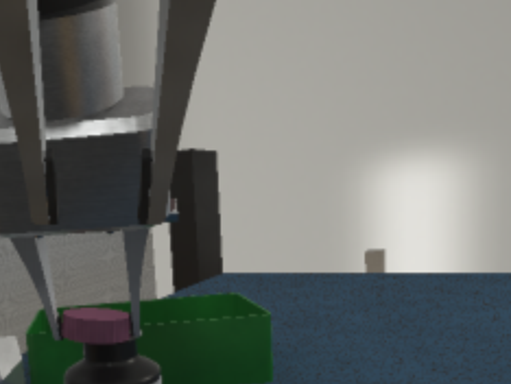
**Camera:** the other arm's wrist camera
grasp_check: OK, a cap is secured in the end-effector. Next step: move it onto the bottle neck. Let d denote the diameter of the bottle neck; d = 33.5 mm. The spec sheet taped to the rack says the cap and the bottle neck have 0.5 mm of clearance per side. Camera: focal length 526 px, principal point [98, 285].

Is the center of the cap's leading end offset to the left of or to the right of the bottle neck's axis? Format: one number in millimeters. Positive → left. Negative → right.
7.8
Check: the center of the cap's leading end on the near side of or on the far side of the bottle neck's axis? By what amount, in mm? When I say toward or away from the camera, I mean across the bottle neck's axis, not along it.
Unclear from this view: probably between 17.0 mm to the near side and 6.0 mm to the far side. I'd look again from closer, or from another side.
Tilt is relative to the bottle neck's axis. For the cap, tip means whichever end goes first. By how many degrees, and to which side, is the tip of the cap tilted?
7.5° to the left
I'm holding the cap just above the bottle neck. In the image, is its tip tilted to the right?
No
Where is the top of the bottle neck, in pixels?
[109, 337]
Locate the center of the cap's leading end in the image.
[96, 335]
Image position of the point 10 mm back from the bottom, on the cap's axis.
[96, 319]
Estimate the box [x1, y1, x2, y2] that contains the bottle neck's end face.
[83, 331, 135, 344]
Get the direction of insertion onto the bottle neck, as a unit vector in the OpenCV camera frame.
[0.08, 0.99, 0.14]
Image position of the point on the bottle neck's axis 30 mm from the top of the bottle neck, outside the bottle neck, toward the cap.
[105, 289]
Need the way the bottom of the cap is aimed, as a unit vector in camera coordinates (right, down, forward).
[-0.05, 0.99, 0.12]
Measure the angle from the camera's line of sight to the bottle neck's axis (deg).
76.0 deg
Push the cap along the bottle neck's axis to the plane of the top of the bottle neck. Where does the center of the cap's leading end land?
[96, 342]
